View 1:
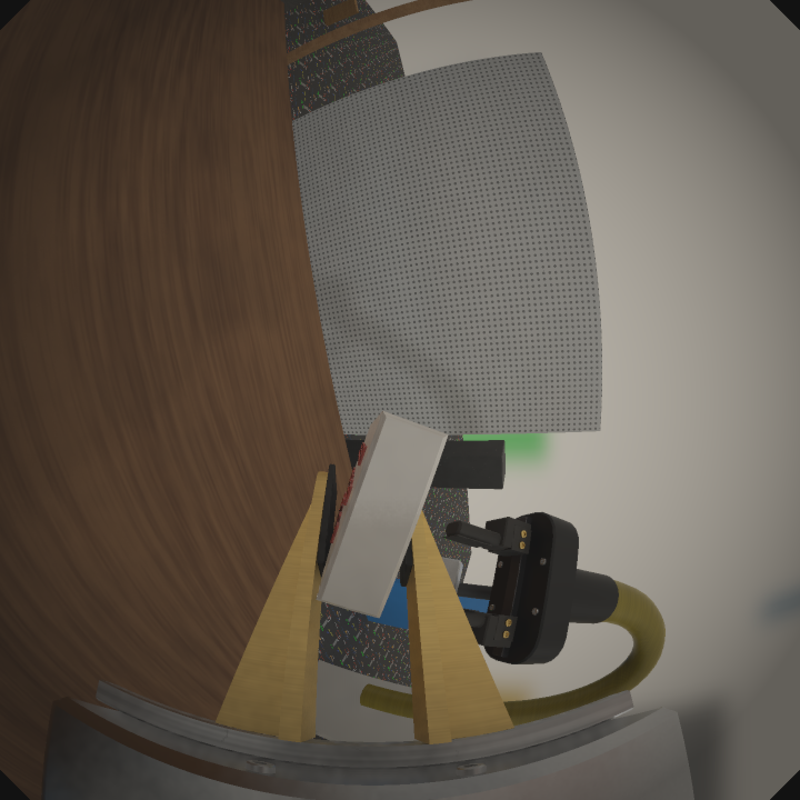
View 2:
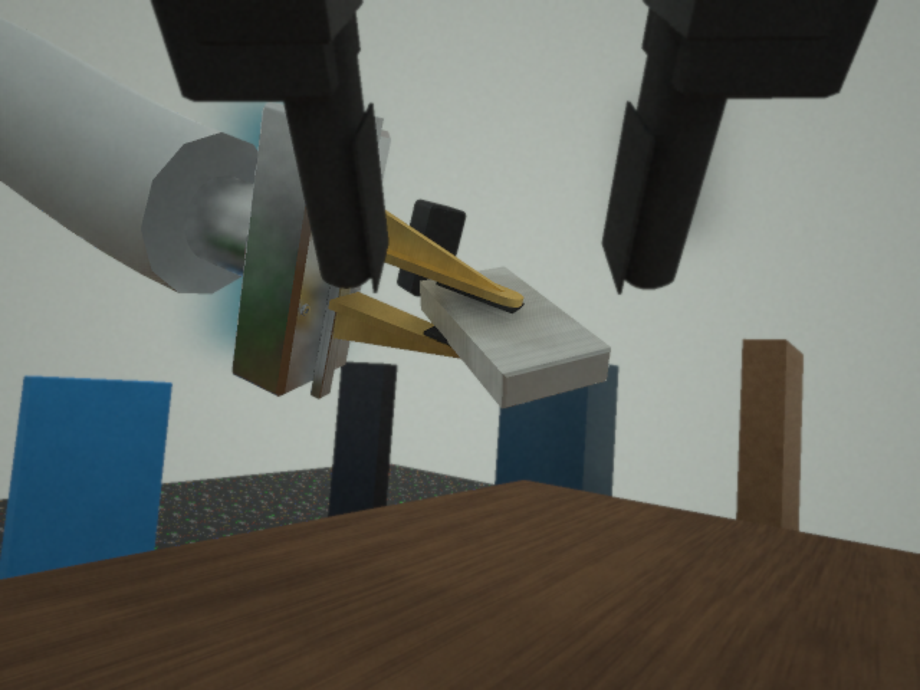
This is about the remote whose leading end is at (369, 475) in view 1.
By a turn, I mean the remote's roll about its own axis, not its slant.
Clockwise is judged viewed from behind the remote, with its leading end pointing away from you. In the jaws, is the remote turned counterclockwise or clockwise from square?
clockwise

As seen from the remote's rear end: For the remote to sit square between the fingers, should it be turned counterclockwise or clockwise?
counterclockwise

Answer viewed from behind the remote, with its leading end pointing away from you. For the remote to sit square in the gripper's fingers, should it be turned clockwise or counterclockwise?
counterclockwise

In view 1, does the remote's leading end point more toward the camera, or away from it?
away

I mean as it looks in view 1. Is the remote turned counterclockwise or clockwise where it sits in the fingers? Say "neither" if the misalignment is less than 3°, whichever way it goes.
clockwise
